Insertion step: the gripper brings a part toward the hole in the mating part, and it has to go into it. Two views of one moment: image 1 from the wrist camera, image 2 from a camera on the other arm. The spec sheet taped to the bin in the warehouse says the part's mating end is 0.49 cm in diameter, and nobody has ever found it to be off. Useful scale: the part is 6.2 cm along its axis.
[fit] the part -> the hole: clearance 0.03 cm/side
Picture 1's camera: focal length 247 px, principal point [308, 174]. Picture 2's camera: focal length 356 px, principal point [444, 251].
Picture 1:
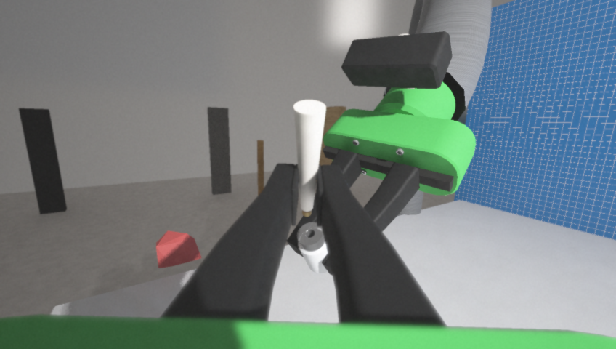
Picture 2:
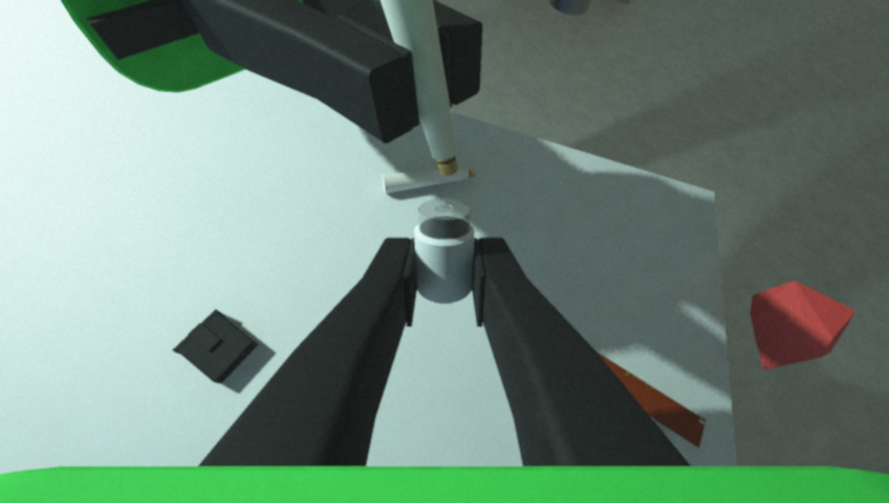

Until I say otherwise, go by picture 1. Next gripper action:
Tilt the part's tail end 16 degrees left and 6 degrees away from the camera, pivoting on its tip. Move the part 2.7 mm left and 3.3 mm towards the camera. Then push it straight in.
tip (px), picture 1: [306, 213]
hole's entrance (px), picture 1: [309, 233]
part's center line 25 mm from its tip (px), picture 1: [307, 179]
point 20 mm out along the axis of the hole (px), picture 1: [299, 210]
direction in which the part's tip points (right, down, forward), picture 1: [-0.02, 0.76, 0.65]
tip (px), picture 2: [449, 171]
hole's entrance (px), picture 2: [444, 208]
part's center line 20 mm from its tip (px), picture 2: [430, 95]
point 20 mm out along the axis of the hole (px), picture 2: [444, 139]
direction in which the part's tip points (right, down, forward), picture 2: [0.23, 0.73, 0.65]
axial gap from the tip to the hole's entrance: 12.7 mm
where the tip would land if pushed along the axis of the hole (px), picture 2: [449, 214]
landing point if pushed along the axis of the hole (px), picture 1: [312, 227]
